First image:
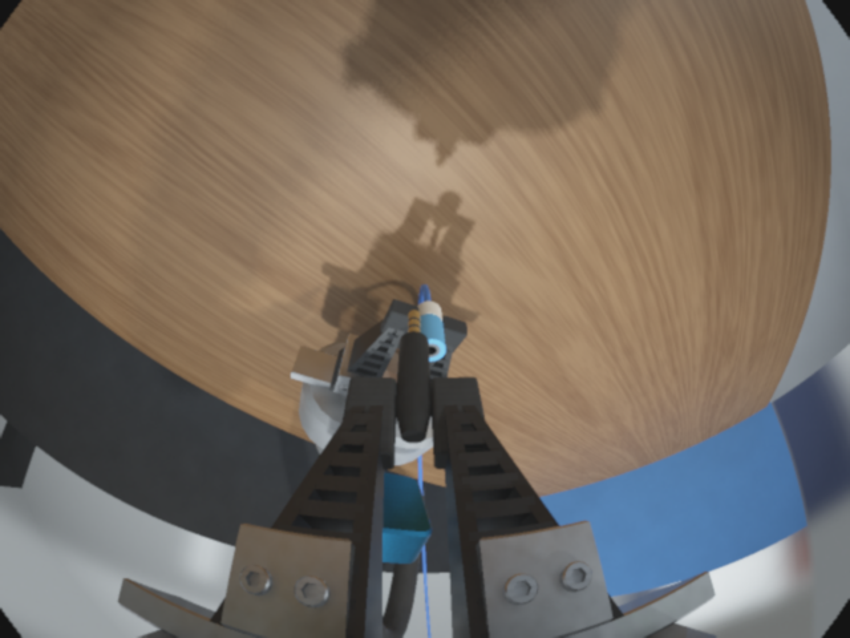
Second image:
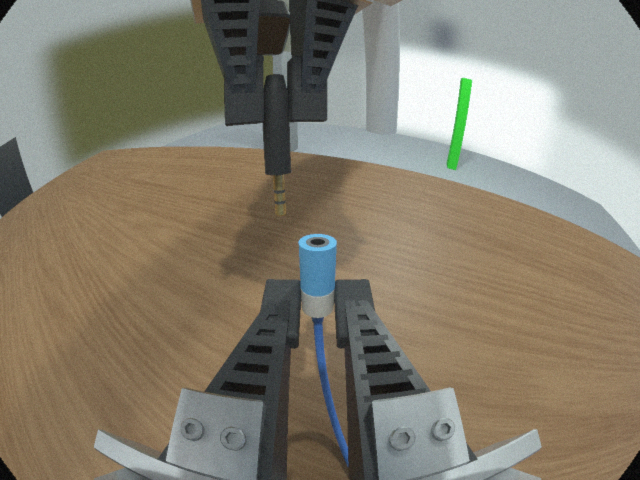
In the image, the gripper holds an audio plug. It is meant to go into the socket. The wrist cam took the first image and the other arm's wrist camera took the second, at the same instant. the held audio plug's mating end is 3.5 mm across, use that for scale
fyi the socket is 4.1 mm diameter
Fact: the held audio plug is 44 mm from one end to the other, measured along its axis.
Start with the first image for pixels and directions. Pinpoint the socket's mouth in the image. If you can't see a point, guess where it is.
[431, 350]
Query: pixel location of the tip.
[414, 313]
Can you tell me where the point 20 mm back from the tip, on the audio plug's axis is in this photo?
[413, 357]
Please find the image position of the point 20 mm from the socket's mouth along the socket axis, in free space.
[433, 394]
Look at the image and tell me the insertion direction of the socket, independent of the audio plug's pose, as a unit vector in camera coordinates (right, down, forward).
[-0.02, -0.59, 0.80]
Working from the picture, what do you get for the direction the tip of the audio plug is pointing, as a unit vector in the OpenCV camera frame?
[-0.01, -0.59, 0.81]
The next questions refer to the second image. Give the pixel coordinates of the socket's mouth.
[317, 241]
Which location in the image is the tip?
[281, 215]
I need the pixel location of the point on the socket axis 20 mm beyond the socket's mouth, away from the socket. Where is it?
[317, 168]
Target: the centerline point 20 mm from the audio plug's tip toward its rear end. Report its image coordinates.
[277, 153]
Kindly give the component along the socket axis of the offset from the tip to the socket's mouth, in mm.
2.6 mm
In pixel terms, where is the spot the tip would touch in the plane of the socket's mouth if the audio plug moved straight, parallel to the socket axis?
[281, 222]
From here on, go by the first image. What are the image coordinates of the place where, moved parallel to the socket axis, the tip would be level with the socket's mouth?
[414, 308]
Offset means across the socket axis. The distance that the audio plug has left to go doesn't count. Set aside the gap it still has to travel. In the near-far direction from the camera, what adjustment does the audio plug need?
Move it farther from the camera.
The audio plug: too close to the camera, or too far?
Too close
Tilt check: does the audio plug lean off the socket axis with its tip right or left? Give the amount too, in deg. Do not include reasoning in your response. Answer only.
Right, 1°
